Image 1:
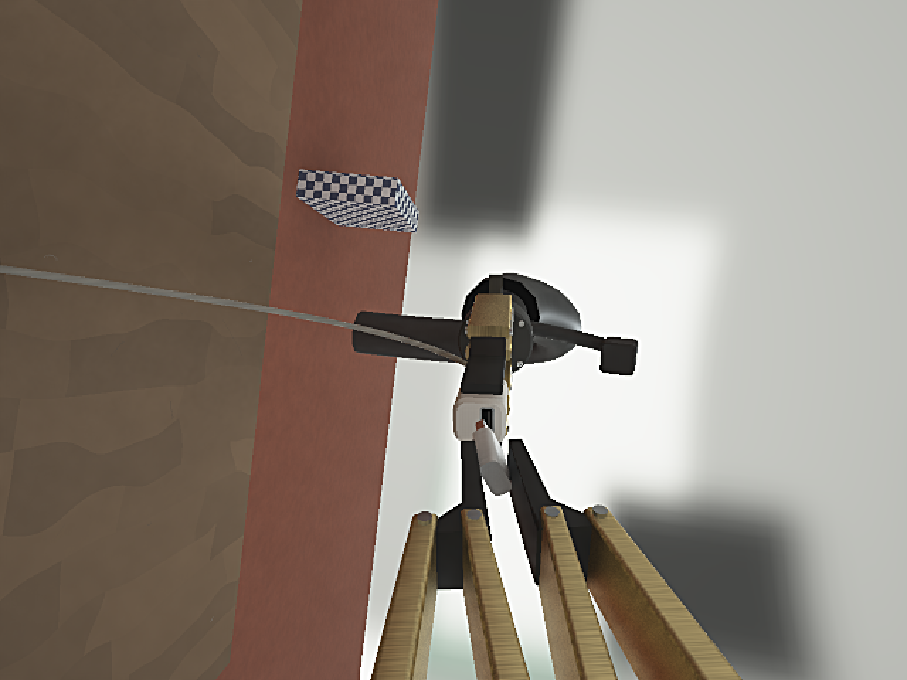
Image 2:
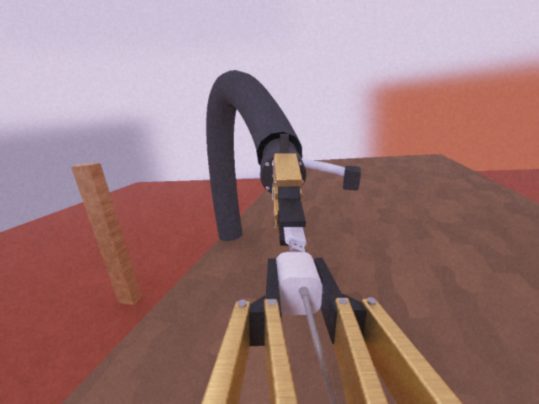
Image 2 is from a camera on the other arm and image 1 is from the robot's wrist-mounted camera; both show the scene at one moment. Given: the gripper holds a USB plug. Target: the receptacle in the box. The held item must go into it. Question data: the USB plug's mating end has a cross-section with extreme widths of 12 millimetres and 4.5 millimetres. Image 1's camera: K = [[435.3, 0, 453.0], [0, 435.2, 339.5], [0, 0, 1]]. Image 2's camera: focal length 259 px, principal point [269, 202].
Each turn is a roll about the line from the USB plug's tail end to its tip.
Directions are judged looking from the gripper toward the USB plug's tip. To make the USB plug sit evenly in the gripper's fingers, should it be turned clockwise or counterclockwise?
Clockwise
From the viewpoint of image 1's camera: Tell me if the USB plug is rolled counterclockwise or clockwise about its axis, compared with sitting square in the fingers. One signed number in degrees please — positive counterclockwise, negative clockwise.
28
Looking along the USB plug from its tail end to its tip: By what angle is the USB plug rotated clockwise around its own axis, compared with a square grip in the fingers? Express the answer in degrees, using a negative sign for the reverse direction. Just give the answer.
-28
